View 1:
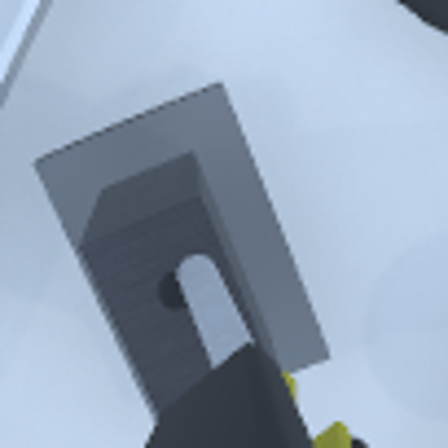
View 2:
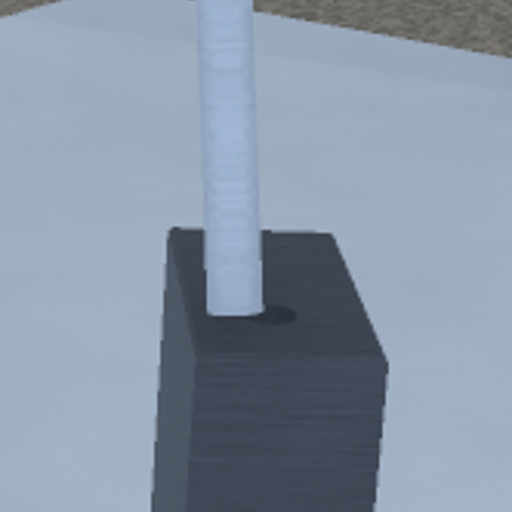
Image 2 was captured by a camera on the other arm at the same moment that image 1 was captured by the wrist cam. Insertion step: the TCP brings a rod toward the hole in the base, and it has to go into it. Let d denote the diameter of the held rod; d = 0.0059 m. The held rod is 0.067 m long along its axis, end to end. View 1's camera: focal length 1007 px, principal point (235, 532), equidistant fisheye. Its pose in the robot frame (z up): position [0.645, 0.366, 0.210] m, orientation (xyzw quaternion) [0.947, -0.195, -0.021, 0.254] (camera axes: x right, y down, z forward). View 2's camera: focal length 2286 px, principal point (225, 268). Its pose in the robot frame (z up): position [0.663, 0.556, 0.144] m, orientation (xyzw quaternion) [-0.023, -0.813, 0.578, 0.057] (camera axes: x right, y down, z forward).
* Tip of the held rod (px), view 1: (196, 272)
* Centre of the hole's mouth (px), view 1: (176, 290)
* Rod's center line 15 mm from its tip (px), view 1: (215, 314)
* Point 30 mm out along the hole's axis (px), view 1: (178, 354)
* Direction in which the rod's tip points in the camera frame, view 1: [-0.21, -0.61, 0.77]
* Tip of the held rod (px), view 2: (235, 311)
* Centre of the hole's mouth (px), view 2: (270, 314)
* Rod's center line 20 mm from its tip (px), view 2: (228, 125)
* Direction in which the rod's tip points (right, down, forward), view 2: [0.04, 0.99, 0.14]
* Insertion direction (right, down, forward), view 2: [-0.07, 0.94, 0.32]
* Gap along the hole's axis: 0.8 mm
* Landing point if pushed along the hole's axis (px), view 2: (234, 318)
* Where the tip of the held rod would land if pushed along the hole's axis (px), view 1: (196, 271)
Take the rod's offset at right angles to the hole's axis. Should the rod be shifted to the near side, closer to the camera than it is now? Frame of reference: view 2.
No
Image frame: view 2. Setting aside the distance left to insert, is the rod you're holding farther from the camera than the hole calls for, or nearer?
Nearer
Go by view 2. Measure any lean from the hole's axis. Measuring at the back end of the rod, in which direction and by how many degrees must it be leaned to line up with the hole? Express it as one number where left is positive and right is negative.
-6°
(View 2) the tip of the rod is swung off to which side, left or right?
right
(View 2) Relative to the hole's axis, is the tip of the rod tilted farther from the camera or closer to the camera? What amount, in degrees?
11 degrees closer
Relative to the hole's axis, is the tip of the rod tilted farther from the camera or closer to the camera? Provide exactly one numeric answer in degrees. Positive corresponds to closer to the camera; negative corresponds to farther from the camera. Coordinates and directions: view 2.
11
